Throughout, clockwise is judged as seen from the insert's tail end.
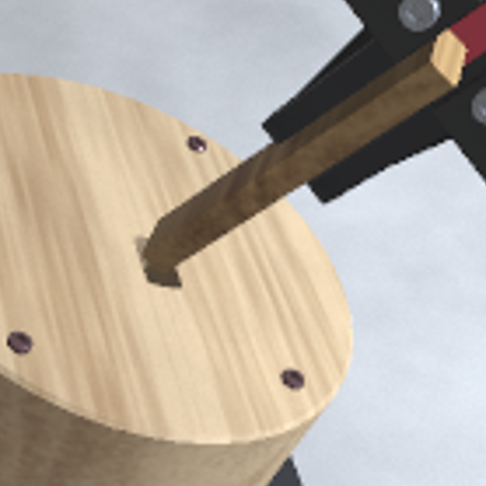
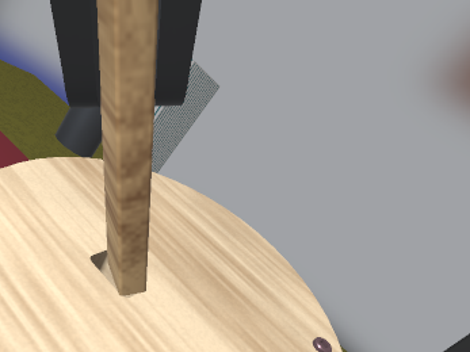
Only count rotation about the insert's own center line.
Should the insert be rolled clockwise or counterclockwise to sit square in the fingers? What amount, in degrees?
Clockwise, 15°
